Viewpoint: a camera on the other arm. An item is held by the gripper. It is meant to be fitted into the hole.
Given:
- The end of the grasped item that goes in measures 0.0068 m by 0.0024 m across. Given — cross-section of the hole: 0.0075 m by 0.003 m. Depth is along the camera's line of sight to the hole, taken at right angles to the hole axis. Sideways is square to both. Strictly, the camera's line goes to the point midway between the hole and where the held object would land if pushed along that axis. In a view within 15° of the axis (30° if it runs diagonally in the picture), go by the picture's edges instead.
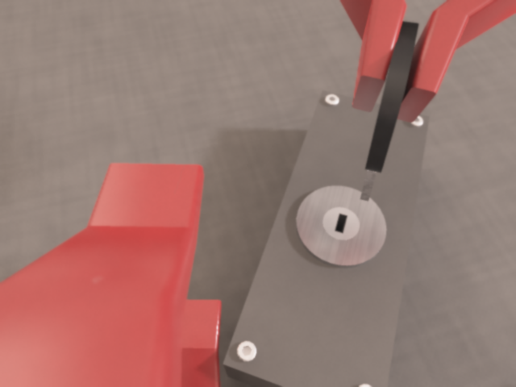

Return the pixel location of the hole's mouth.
(341, 223)
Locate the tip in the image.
(364, 197)
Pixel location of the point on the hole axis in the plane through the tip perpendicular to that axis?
(358, 179)
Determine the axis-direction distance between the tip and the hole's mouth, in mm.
27.5 mm
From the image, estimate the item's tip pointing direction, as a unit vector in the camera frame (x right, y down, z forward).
[0.08, 0.55, 0.83]
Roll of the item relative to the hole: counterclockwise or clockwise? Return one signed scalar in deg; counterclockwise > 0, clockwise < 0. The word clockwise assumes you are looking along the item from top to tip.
0
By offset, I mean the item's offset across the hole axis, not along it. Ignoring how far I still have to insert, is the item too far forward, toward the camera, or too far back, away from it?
It's too far forward.
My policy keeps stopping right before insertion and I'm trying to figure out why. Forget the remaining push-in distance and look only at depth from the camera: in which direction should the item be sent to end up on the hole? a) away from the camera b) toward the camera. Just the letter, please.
a
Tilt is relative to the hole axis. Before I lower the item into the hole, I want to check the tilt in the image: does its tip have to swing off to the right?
No
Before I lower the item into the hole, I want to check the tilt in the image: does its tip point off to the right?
Yes
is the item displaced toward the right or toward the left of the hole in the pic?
toward the right
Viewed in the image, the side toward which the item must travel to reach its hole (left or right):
Left
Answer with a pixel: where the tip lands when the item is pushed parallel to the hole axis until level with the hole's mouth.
(346, 238)
